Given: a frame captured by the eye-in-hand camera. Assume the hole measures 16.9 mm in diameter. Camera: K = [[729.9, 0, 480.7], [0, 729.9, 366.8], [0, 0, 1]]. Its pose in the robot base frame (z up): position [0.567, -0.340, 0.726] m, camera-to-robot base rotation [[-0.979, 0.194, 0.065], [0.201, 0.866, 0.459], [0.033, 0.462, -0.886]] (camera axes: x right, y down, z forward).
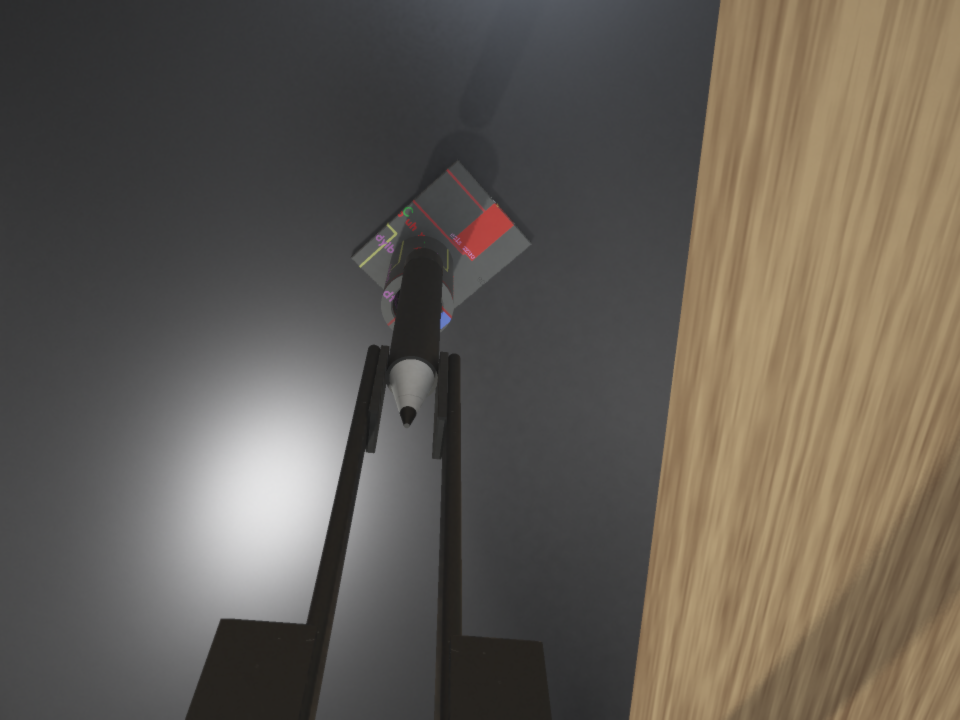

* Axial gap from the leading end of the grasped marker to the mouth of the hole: 3 mm
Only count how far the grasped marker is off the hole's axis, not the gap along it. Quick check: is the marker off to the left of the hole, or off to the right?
It's off to the right.
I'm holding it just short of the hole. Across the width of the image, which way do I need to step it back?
To the left.
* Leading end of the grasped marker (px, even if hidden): [424, 265]
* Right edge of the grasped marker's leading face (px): [440, 267]
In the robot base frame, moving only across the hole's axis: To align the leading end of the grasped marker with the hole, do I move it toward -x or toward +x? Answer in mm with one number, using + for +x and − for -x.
6
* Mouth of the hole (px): [417, 306]
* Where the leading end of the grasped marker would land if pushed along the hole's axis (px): [424, 262]
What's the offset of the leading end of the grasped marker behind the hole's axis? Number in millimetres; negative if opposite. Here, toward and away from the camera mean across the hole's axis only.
-16
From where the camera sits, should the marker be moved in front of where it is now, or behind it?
behind
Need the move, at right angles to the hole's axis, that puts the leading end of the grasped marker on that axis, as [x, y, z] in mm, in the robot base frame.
[6.1, 15.0, 0.0]
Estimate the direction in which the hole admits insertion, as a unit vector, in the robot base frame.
[0.00, 0.00, -1.00]
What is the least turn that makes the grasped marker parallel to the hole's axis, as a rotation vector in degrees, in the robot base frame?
[2, -1, 0]
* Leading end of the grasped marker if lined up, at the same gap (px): [416, 310]
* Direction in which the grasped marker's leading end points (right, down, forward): [-0.03, -0.50, 0.87]
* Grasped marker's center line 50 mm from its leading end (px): [416, 335]
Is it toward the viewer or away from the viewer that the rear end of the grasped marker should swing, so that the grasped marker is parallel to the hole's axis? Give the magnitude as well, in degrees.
Toward, 2°
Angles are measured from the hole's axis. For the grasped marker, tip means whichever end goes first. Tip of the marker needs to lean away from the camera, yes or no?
Yes
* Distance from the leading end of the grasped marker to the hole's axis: 16 mm
